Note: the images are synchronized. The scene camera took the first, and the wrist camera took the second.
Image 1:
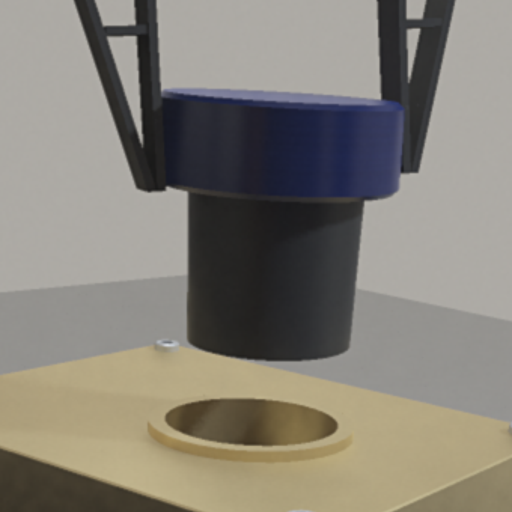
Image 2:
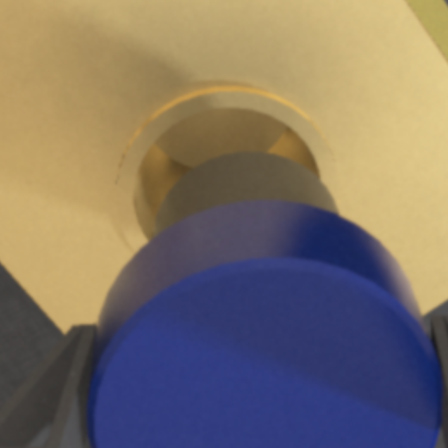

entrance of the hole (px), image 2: (228, 195)
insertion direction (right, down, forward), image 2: [-0.11, -0.29, 0.95]
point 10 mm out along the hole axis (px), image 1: (255, 368)
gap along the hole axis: 15.3 mm
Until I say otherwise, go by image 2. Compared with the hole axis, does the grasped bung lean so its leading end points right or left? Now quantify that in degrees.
right, 1°
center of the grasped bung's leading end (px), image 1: (268, 341)
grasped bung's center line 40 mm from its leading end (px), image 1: (280, 129)
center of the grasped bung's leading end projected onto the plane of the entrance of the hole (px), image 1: (263, 420)
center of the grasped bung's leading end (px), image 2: (247, 237)
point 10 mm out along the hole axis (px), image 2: (231, 221)
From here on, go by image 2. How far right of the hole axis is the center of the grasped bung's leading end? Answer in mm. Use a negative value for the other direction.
2.3
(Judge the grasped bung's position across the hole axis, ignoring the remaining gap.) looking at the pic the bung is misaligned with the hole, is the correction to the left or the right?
to the left
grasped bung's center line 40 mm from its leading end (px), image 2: (264, 390)
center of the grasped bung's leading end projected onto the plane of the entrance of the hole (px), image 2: (241, 194)
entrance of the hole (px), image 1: (251, 420)
